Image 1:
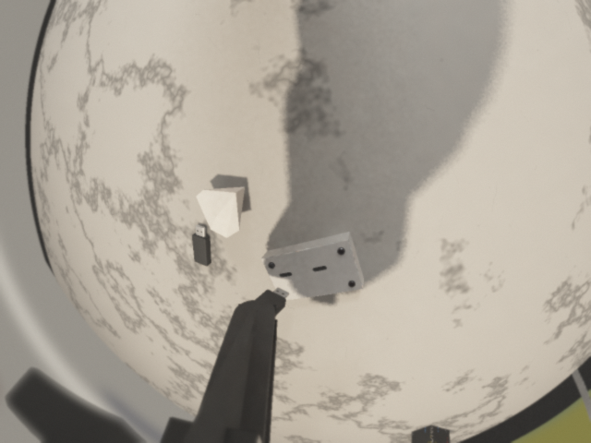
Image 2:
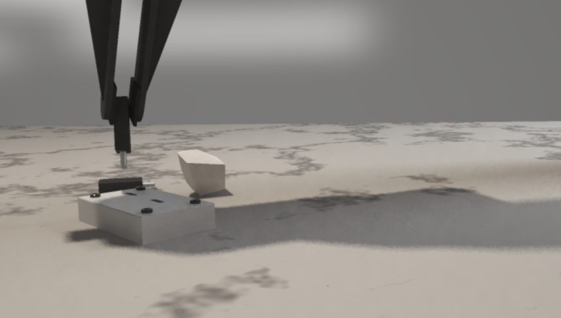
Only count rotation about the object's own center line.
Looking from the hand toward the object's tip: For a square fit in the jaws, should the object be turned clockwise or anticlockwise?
anticlockwise
